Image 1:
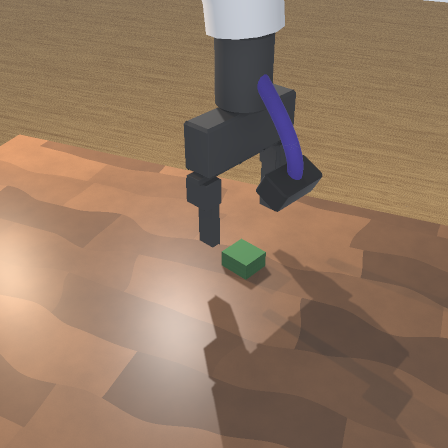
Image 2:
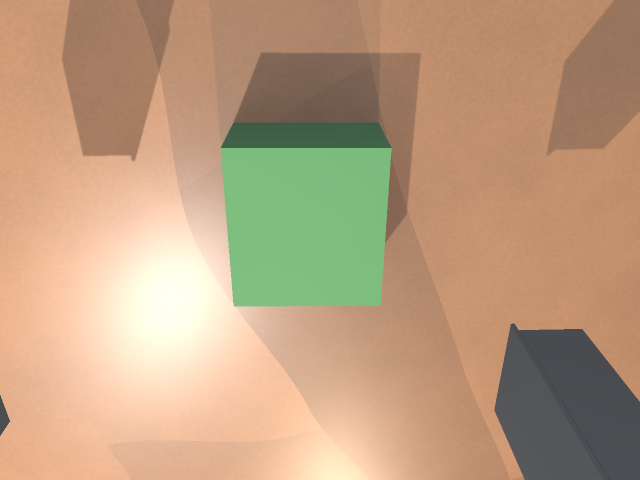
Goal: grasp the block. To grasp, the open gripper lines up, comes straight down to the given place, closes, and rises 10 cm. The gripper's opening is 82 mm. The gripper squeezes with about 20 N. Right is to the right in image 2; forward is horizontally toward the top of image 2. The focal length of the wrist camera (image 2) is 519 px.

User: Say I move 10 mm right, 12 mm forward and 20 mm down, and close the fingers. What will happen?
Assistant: The fingers miss it, and close on air.

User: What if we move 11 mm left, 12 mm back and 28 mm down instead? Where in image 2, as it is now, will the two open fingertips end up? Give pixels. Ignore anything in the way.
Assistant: (27, 333) and (399, 326)
